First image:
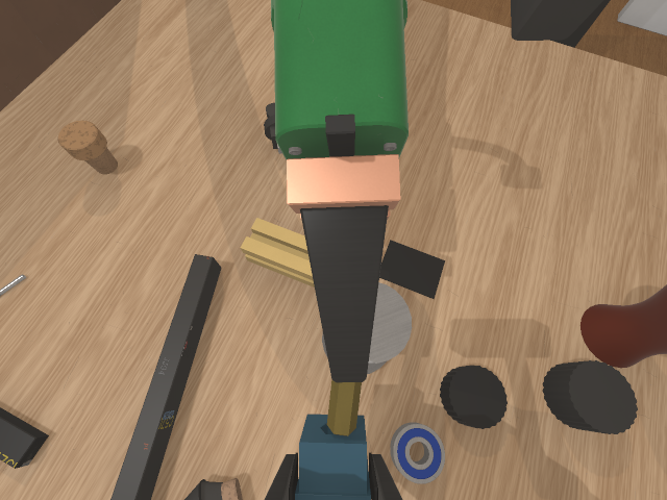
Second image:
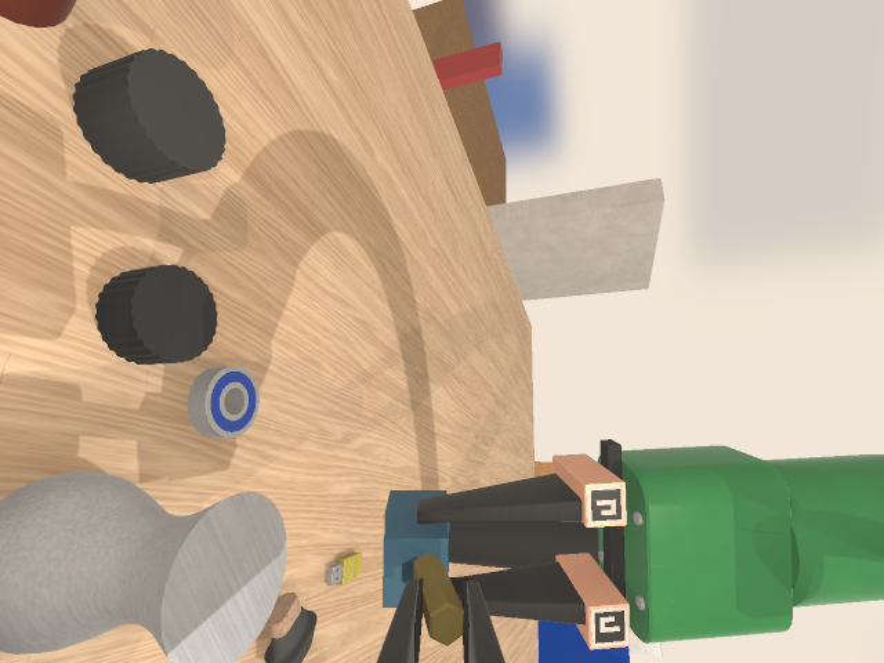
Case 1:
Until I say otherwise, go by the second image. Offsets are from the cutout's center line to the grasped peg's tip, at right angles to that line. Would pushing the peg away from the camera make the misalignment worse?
No
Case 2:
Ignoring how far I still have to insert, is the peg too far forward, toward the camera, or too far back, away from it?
It's too far forward.
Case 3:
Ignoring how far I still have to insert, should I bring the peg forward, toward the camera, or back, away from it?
I should bring it back.
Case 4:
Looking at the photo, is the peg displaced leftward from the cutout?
No
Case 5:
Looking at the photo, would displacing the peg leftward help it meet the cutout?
Yes
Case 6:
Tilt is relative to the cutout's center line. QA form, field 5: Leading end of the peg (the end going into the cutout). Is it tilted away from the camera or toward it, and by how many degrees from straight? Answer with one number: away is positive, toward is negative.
7°
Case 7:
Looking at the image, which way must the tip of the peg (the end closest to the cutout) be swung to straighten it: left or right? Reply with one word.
right
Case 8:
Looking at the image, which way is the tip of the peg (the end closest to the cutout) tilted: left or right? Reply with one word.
left
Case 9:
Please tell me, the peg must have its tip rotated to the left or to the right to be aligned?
To the right.
